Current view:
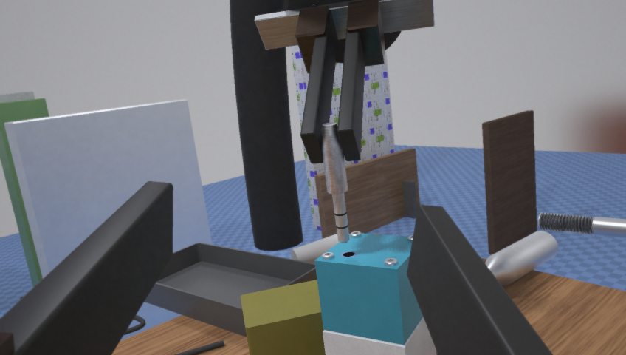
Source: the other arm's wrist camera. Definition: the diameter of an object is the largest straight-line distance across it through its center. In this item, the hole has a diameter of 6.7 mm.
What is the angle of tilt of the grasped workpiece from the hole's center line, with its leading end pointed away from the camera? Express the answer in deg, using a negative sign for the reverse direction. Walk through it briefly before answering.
If it were straight, the grasped workpiece would be seen about 71° from end-on
It's seen about 63° from end-on
Its rear end leans 71 - 63 = 8° toward the camera, so its leading end points away from the camera
Answer: +8
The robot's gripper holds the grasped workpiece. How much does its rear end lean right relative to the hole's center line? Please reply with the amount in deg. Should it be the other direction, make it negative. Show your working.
Leading end at (344, 241)
50 mm back along its center line: (332, 153)
If it were straight, that would be at (333, 150)
The difference has a component of 1.1 px left
At about 1.93 px/mm, that's 1.1 / 1.93 = 0.6 mm
Its rear end leans asin(0.6 / 50) = 1° that way, so its leading end points right
Answer: -1
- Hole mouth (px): (348, 254)
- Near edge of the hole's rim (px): (349, 256)
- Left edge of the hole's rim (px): (342, 255)
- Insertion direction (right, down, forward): [0.12, 0.97, 0.20]
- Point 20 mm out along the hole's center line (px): (345, 219)
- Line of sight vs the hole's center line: 69°
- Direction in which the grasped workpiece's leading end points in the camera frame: [0.14, 0.93, 0.33]
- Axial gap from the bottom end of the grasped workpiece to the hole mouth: 8.3 mm
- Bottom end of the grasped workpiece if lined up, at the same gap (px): (347, 240)
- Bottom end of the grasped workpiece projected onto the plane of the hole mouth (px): (345, 255)
